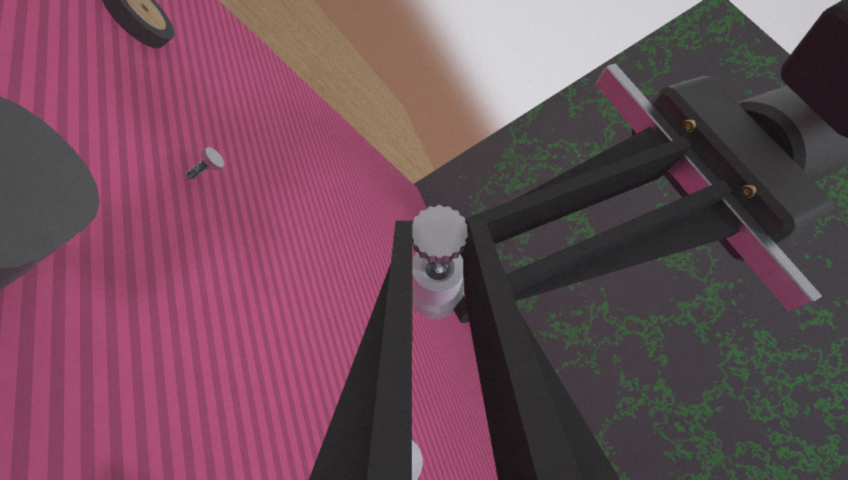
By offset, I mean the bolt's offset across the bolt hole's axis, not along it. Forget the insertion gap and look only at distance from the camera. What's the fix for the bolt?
Move it toward the camera.

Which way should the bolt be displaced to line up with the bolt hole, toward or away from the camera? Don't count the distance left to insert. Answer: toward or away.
toward

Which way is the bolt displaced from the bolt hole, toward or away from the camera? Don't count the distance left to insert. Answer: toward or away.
away
